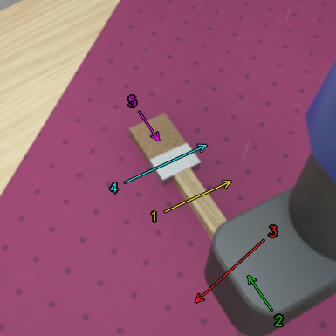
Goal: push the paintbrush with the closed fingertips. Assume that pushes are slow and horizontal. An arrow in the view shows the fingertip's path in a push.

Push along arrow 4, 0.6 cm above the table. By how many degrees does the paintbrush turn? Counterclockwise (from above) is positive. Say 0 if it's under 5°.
-34
